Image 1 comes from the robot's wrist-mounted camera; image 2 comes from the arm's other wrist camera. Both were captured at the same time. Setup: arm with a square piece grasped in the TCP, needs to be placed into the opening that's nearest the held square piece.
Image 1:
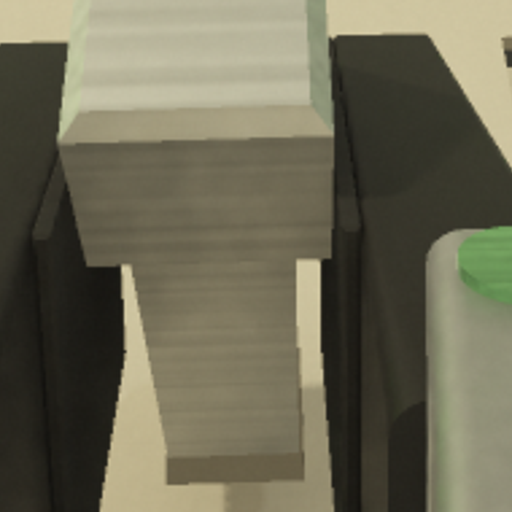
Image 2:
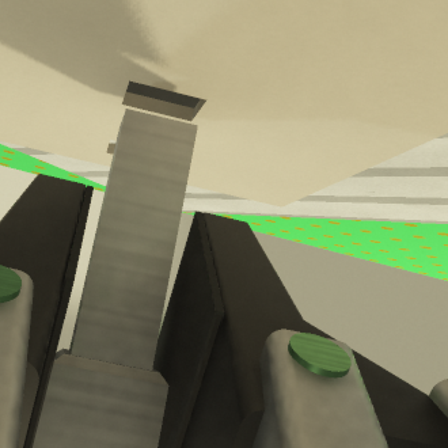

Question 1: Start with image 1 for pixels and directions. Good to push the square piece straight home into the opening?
Yes. It's lined up and straight, so push it straight in.
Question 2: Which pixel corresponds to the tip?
[233, 391]
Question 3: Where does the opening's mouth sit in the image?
[235, 413]
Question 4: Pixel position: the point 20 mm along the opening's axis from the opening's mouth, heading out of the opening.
[224, 272]
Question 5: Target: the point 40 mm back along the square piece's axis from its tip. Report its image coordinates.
[198, 26]
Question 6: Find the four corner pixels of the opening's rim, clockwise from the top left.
[170, 351], [300, 347], [304, 480], [165, 485]
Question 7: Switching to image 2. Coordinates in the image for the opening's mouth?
[162, 102]
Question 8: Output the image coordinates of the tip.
[156, 126]
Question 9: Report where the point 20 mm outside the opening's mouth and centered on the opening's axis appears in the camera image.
[127, 261]
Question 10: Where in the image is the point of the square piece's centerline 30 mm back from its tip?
[104, 380]
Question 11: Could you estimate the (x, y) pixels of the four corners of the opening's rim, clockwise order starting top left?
[129, 80], [207, 100], [191, 121], [121, 104]
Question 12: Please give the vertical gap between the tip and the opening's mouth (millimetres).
3 mm
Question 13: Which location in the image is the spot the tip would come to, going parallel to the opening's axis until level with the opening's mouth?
[162, 102]
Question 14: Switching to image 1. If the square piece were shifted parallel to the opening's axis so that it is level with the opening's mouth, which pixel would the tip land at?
[235, 410]
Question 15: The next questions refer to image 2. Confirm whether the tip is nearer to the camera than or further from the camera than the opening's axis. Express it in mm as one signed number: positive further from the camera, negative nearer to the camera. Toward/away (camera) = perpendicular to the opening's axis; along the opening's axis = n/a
0
